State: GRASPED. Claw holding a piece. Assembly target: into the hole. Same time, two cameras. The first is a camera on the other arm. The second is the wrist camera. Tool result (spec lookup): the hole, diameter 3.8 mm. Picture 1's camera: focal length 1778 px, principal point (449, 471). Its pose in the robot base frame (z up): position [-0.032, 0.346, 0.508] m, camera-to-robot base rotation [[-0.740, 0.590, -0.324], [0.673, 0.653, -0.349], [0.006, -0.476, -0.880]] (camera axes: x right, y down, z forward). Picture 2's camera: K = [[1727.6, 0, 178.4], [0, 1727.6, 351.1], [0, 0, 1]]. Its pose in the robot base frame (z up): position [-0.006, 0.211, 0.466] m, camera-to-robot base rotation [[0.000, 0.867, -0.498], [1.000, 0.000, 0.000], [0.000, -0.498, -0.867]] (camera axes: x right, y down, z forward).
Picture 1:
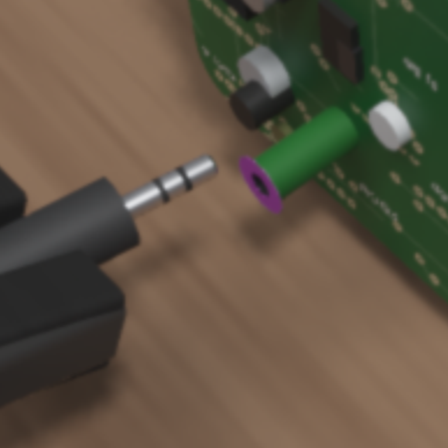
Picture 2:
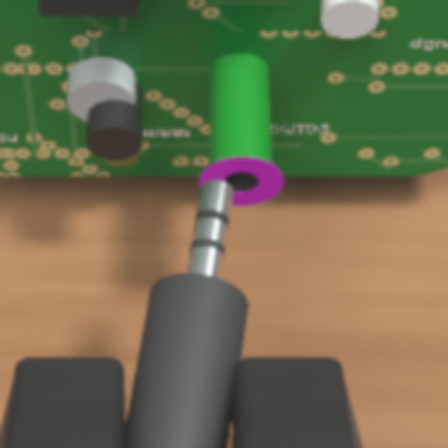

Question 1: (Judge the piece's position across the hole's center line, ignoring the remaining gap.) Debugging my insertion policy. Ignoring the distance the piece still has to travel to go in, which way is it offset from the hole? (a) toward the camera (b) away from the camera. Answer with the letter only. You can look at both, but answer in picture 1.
a
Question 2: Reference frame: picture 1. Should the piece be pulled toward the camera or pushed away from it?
pushed
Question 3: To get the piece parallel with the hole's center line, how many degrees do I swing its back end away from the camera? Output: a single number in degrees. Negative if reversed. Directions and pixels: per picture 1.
-5
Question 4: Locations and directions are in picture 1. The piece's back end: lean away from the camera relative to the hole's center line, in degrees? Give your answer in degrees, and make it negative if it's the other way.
+5
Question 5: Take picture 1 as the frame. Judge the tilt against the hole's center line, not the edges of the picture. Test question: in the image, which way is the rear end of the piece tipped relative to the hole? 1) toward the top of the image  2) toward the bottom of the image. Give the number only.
1
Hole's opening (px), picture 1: (260, 184)
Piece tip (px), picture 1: (213, 163)
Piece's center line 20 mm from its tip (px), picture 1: (81, 231)
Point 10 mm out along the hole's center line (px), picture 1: (203, 224)
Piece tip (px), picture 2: (217, 186)
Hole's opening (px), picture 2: (241, 181)
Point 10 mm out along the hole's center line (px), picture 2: (243, 259)
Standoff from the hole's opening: 5 mm
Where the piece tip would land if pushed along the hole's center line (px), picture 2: (217, 146)
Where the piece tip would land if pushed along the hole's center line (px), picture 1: (243, 143)
